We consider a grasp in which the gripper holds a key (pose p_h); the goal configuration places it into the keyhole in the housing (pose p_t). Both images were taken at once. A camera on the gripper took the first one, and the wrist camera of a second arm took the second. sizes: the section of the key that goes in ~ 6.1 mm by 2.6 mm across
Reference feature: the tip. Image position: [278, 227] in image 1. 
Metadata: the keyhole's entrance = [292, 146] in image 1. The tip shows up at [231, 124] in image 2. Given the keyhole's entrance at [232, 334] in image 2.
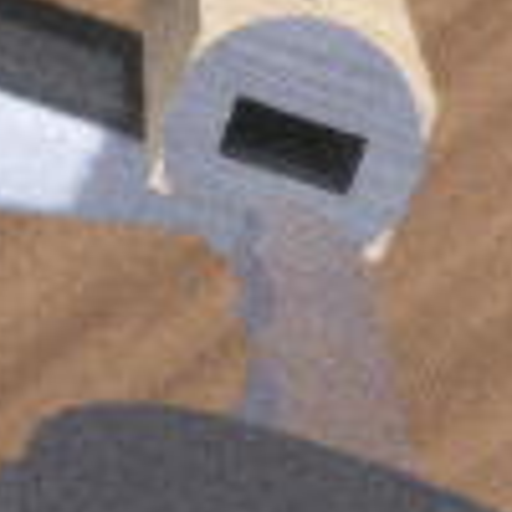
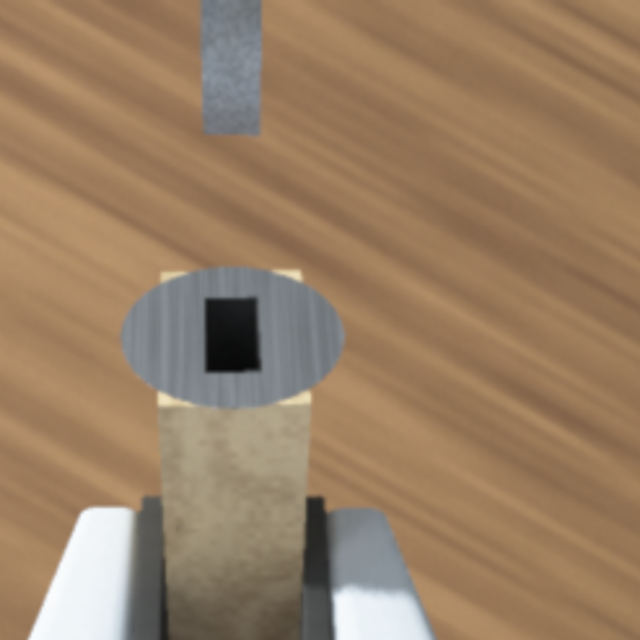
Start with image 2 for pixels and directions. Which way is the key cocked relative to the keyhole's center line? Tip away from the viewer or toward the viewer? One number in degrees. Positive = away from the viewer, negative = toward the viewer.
0

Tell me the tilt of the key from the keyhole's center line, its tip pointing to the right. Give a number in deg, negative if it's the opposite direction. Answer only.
0

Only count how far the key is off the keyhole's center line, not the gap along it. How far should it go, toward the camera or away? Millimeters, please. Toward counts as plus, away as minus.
-1.4 mm

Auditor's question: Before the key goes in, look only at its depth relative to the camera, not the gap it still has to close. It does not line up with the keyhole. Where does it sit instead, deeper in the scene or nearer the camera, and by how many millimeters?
Nearer the camera, 1.4 mm

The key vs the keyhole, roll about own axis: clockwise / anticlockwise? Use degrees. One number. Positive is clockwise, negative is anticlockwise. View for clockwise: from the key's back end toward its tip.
2

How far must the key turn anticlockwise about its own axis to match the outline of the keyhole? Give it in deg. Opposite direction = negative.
2
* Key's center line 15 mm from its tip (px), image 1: [298, 351]
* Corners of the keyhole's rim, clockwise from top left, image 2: [204, 298], [258, 297], [261, 373], [205, 373]
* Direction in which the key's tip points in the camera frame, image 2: [0.00, 0.66, 0.75]
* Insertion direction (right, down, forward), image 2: [0.00, 0.66, 0.75]
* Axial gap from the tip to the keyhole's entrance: 13.4 mm
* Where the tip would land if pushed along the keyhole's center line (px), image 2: [232, 351]
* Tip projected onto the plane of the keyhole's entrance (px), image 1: [264, 135]

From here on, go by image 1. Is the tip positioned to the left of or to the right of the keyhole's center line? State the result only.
Left

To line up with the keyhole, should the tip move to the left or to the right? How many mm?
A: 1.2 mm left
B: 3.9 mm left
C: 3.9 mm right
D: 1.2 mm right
D
